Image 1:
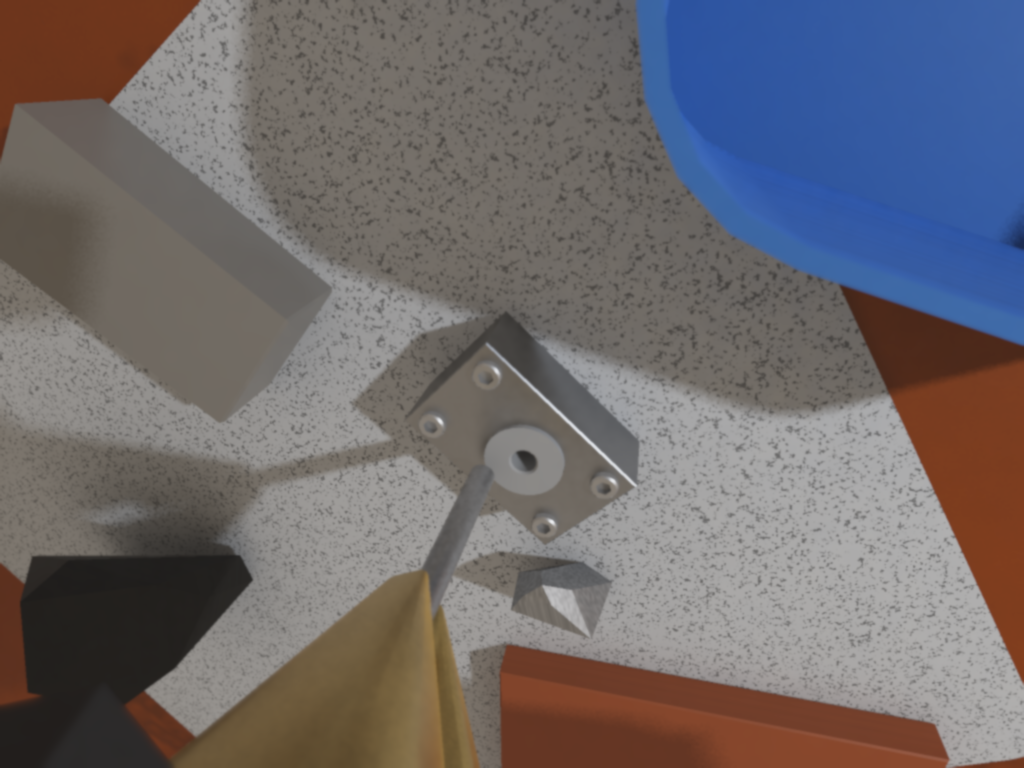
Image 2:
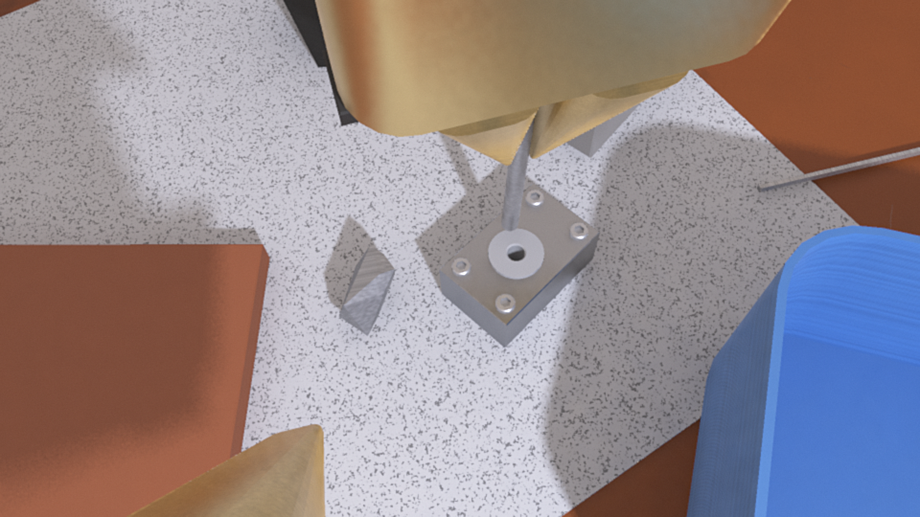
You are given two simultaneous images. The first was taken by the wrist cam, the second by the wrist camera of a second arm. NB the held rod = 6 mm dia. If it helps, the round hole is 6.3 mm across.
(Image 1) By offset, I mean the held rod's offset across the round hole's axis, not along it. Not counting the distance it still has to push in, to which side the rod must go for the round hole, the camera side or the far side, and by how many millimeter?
To the camera side, 4.9 mm.
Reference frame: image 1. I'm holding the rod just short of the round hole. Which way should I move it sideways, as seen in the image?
Right.
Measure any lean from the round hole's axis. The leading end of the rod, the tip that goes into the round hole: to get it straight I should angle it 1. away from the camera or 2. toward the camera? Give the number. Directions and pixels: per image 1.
2
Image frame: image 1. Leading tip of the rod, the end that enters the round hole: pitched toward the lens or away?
Away
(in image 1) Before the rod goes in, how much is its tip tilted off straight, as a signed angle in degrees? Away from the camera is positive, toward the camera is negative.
+2°
